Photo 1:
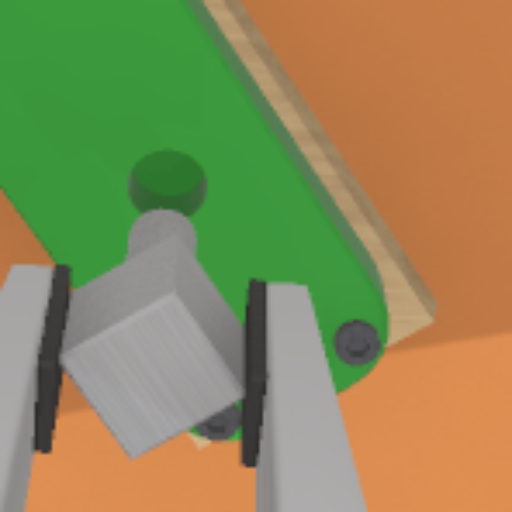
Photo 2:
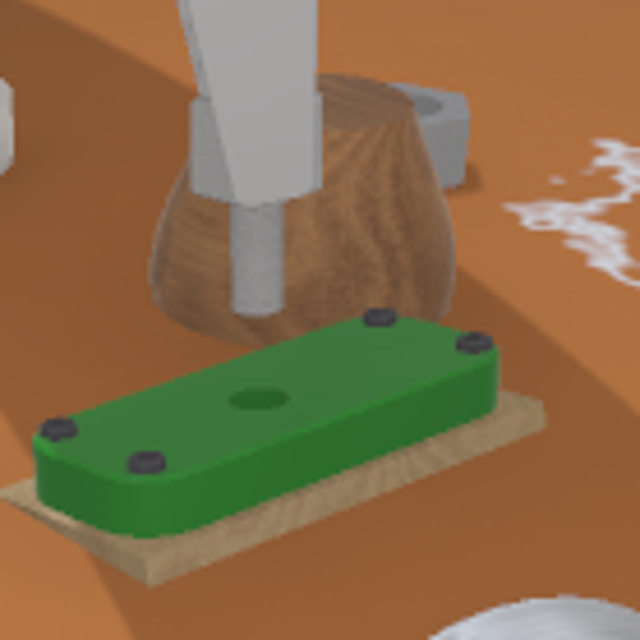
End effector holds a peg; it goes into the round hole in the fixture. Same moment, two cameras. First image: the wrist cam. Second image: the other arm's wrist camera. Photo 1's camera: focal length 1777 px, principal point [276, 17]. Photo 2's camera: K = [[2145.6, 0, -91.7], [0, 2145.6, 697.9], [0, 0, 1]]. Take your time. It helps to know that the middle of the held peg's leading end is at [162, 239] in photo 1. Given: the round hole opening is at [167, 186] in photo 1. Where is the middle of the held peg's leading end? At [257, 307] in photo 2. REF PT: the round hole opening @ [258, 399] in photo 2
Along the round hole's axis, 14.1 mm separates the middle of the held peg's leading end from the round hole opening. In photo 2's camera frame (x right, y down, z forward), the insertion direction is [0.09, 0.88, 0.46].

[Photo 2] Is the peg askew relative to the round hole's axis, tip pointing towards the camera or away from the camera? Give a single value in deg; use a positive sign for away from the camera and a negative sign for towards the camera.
0.1

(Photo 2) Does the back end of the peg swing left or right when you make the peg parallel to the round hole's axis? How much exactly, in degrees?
0.7 degrees left
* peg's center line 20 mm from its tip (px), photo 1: [156, 326]
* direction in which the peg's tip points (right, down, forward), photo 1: [-0.03, -0.31, 0.95]
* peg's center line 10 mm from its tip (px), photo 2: [256, 240]
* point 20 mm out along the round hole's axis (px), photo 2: [256, 268]
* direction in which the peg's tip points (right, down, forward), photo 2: [0.08, 0.88, 0.46]
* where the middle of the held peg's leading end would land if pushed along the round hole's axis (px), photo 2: [258, 399]
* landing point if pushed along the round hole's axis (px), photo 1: [167, 186]

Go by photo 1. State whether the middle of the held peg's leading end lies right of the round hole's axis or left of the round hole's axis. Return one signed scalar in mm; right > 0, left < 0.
0.0
